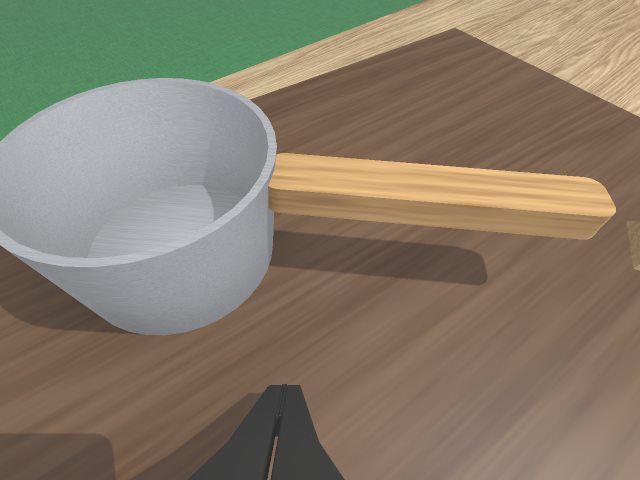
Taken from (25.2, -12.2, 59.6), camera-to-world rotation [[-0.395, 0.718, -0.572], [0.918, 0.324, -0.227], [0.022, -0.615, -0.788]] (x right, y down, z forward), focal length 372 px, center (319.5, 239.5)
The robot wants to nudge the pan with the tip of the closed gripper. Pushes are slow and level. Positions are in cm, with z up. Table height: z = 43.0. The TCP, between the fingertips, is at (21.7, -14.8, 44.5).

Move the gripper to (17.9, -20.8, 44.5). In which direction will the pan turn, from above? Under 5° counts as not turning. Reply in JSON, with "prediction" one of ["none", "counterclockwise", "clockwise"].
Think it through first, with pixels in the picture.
The push goes from (284, 392) to (210, 265).
In the picture, it goes mostly up.
The center of mass is at (185, 216). Projected to the push's height, it's at (192, 233).
The push's line passes through the center of mass.
Pushing up, through the center of mass, slides it with almost no turn.
Answer: {"prediction": "none"}
